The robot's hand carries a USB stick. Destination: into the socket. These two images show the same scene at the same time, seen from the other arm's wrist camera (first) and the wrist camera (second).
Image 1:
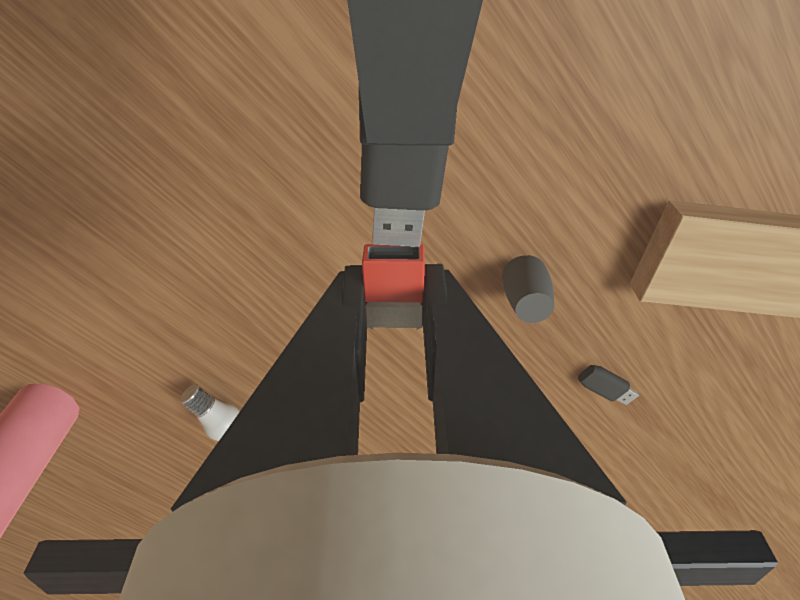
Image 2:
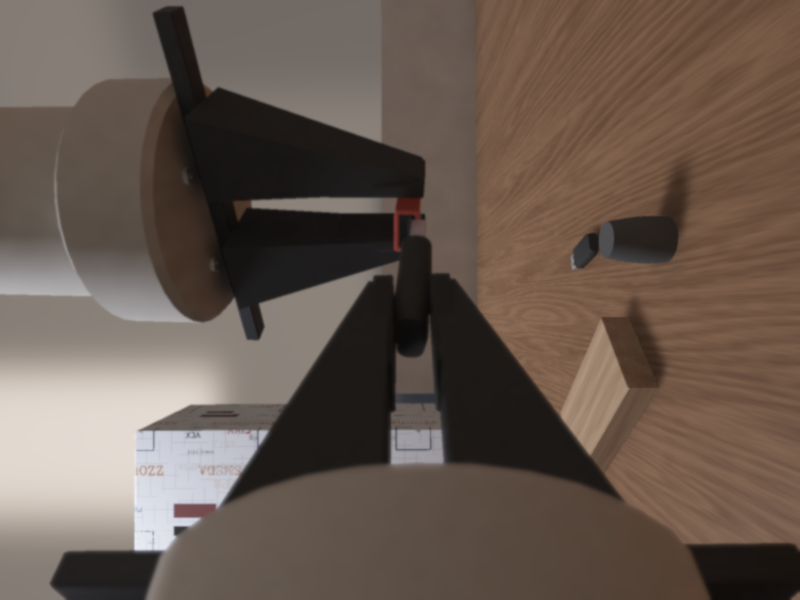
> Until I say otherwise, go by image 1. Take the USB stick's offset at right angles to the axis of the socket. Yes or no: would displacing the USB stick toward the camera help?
Yes

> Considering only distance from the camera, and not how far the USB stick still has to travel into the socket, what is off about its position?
It is too far from the camera

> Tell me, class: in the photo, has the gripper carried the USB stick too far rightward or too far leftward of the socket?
It has carried it too far rightward.

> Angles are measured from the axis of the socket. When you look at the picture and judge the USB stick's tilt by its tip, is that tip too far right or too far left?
The tip is too far left.

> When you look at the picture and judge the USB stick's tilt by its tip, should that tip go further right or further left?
The tip should go further right.

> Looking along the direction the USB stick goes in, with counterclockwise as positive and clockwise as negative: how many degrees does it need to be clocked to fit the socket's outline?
-3°

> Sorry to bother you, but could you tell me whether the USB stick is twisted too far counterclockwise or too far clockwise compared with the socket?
Counterclockwise

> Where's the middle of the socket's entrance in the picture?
(393, 252)

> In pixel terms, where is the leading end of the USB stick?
(395, 240)

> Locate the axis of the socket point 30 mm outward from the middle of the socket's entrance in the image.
(391, 136)

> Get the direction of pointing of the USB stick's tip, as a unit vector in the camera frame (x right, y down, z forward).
[-0.07, 0.74, 0.67]

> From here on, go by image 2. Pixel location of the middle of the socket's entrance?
(406, 232)

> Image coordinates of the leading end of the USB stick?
(419, 234)

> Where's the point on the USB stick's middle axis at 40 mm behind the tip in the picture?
(410, 327)

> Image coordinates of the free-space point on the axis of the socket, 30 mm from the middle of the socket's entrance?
(399, 290)

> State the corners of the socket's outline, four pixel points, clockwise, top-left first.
(398, 214), (415, 214), (414, 249), (398, 248)

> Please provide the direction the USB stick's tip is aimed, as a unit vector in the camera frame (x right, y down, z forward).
[0.09, -0.69, 0.72]

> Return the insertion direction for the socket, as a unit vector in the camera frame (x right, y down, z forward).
[0.08, -0.63, 0.78]

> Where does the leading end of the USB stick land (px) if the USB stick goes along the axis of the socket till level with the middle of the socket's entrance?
(419, 233)

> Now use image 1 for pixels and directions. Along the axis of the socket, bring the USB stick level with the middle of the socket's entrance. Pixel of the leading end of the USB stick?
(395, 242)
